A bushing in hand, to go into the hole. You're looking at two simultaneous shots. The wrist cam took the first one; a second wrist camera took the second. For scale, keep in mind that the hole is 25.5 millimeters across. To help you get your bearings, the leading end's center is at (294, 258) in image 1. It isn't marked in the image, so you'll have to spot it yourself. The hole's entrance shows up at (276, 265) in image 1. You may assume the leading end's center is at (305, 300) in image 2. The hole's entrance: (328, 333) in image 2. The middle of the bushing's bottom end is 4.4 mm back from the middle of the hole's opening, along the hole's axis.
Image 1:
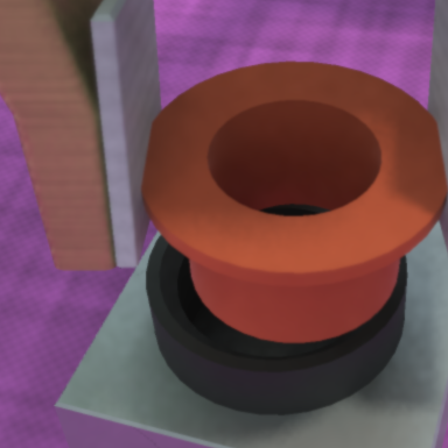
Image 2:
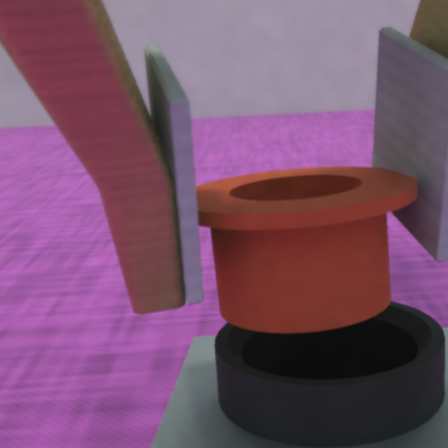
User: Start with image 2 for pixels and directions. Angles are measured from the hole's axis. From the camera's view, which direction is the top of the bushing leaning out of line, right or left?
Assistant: Left
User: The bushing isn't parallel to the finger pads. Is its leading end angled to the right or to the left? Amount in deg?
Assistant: 0°
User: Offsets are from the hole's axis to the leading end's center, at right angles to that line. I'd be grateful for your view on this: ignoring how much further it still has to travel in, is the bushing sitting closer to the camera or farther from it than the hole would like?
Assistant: farther
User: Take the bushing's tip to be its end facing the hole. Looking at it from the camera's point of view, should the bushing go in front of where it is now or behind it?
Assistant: front
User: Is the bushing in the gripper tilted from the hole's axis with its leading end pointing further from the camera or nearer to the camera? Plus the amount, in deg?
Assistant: Nearer, 1°
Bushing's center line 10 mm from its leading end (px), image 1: (294, 199)
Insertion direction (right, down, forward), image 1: [0.03, 0.73, 0.68]
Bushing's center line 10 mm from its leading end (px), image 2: (299, 234)
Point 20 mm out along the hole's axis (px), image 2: (324, 198)
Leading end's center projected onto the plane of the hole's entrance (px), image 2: (306, 329)
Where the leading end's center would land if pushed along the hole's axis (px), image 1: (295, 283)
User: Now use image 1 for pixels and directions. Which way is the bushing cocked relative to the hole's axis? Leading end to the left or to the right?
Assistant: Left
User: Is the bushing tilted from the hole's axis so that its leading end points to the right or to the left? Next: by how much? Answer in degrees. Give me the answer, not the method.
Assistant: Left, 2°
